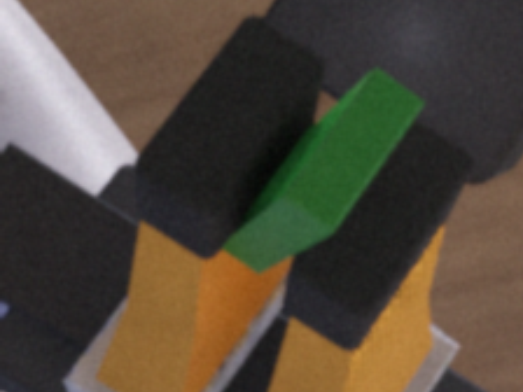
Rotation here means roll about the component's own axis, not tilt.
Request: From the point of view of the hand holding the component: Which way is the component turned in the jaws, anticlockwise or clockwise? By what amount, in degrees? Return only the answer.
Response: 0°
